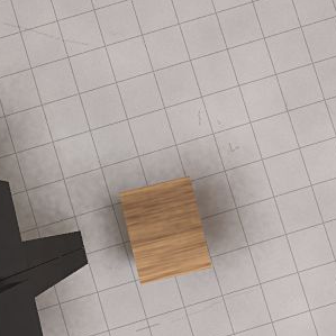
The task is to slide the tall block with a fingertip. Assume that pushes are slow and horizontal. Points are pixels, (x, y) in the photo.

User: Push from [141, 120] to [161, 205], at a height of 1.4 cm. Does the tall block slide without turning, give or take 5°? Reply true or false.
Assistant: true
